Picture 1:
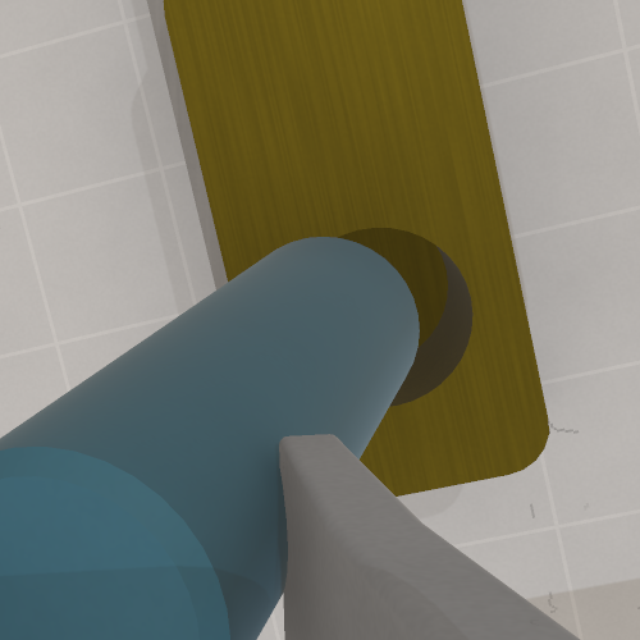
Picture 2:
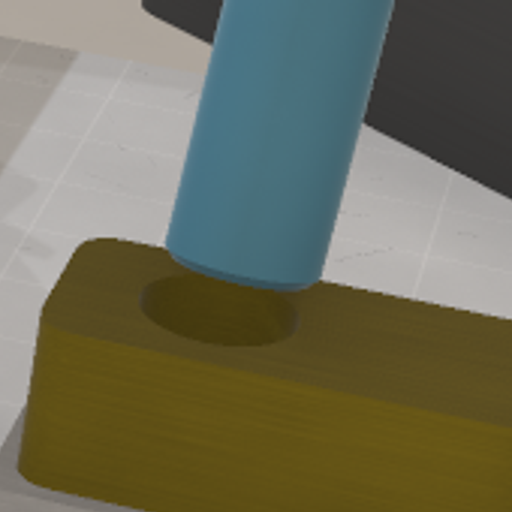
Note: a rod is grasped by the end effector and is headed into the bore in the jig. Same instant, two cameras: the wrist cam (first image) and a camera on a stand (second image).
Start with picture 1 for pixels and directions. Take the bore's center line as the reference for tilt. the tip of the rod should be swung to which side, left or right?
left
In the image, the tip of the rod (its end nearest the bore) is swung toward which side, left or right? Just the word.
right
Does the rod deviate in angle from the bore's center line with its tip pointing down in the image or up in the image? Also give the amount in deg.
1.2° up
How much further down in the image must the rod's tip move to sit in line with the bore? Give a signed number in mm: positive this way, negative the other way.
-0.6
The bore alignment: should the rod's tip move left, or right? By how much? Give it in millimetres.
8.9 mm right
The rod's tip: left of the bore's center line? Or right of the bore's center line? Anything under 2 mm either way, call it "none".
Left
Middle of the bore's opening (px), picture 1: (377, 318)
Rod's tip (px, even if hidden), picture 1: (326, 326)
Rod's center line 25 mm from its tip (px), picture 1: (296, 357)
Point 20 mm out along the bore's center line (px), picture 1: (388, 341)
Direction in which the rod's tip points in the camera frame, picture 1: [0.38, -0.20, 0.90]
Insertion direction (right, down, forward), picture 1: [0.16, -0.19, 0.97]
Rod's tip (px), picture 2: (240, 269)
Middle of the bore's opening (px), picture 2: (219, 309)
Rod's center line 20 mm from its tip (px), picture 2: (265, 169)
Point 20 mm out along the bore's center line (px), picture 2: (237, 215)
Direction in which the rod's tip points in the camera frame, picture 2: [-0.18, 0.91, 0.38]
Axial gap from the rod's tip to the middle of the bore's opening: 5.2 mm
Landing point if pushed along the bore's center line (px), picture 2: (235, 293)
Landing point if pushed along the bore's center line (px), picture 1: (324, 320)
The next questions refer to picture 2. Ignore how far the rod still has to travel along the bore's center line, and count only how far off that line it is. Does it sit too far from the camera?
Yes.
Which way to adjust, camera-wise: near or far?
Near.
